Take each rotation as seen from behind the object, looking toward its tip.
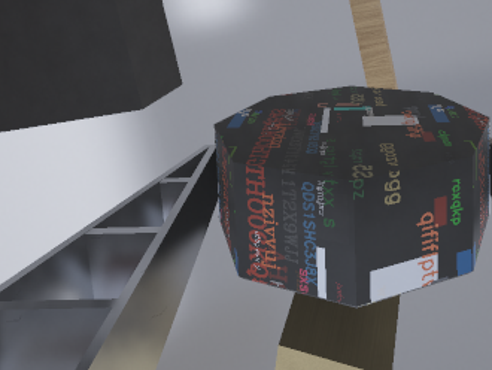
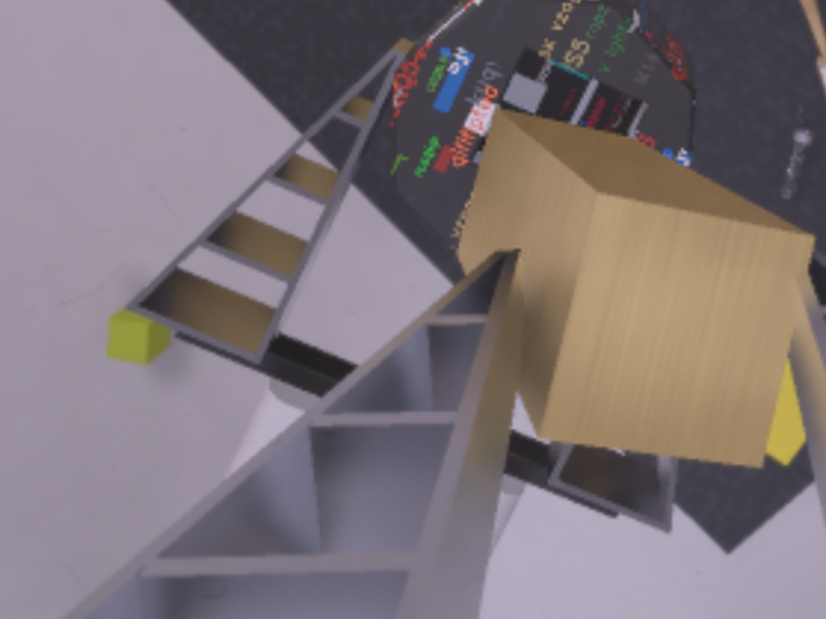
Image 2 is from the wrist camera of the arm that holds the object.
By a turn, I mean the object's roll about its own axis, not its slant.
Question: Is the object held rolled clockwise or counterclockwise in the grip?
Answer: clockwise

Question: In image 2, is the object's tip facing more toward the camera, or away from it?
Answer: away
